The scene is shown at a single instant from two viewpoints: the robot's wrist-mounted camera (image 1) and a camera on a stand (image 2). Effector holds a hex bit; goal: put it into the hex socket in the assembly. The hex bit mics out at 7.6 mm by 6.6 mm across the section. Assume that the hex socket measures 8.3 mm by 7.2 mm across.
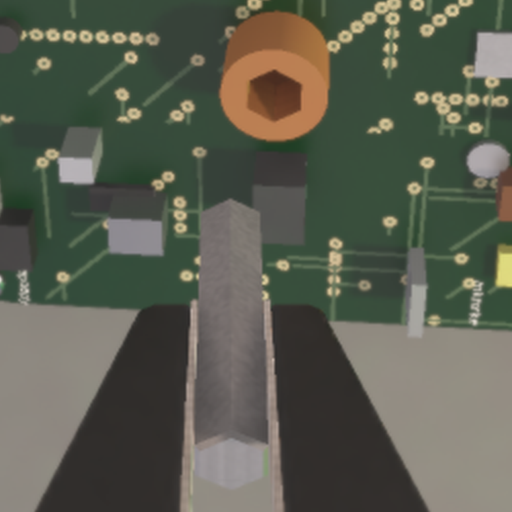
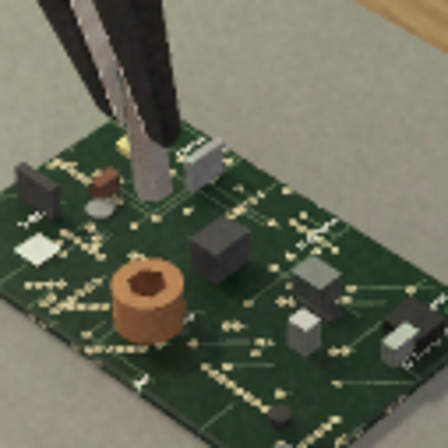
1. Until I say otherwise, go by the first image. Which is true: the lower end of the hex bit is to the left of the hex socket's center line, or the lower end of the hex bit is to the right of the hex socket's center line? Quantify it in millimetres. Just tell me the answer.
left, 4 mm

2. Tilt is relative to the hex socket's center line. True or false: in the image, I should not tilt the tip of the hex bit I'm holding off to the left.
True

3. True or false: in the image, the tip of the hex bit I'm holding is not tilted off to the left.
False

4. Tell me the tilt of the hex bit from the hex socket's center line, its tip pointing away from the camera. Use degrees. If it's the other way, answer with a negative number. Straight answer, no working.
0

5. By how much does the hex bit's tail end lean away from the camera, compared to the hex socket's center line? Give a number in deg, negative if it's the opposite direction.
0

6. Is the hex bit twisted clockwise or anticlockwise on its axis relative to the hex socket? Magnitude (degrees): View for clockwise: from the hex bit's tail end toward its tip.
0°
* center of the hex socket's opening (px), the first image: (273, 96)
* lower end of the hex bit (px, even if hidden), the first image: (230, 223)
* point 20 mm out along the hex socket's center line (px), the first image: (265, 189)
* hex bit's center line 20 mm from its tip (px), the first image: (231, 353)
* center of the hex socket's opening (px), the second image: (147, 283)
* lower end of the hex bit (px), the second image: (153, 191)
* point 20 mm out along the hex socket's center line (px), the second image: (142, 208)
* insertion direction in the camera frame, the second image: [-0.04, 0.71, 0.70]
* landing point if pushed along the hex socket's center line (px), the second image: (159, 292)
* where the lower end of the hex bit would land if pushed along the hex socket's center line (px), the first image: (246, 93)
